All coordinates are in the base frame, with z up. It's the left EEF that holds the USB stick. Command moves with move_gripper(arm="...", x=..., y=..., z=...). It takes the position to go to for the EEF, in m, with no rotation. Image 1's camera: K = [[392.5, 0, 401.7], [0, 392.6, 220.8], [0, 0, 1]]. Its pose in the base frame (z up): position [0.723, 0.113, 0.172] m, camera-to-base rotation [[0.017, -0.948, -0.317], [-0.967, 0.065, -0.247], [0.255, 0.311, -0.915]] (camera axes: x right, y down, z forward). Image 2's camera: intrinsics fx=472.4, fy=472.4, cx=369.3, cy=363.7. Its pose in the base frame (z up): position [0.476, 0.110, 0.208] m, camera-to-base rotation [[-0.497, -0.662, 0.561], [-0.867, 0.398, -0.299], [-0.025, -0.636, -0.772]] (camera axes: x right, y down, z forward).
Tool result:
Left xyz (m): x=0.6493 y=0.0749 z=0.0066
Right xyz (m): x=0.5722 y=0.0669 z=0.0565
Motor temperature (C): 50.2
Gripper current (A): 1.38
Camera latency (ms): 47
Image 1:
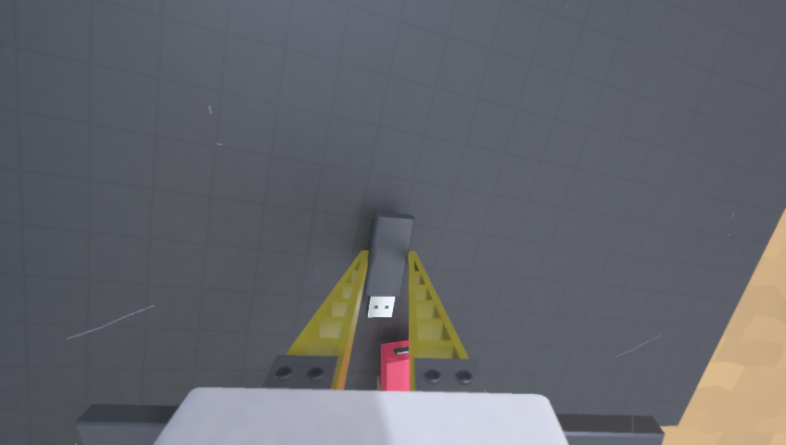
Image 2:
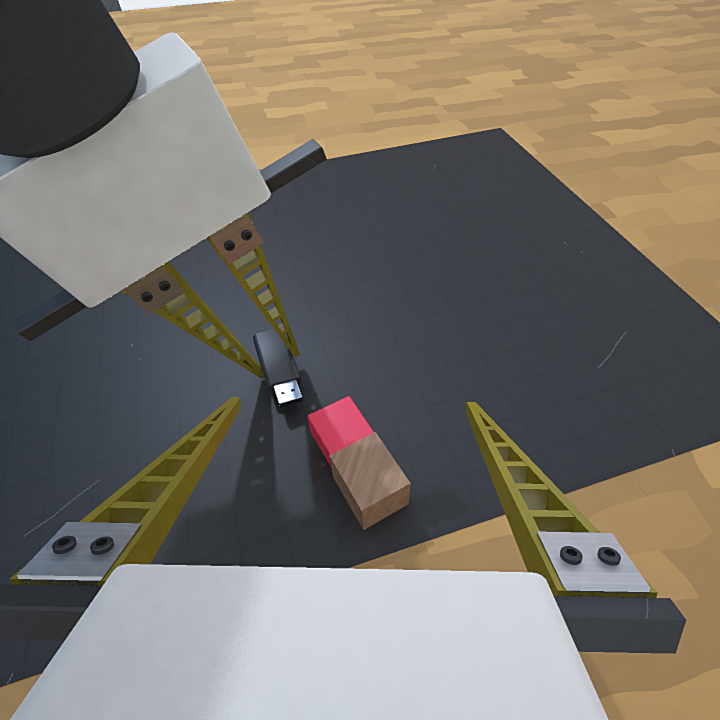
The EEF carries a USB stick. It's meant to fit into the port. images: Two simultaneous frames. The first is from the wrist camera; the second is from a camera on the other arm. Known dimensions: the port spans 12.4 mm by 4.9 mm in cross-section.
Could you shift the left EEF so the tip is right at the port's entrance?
move_gripper(arm="left", x=0.6302, y=0.0619, z=0.0108)
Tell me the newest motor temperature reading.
50.2 C
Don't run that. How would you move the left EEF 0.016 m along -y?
move_gripper(arm="left", x=0.6493, y=0.0589, z=0.0066)
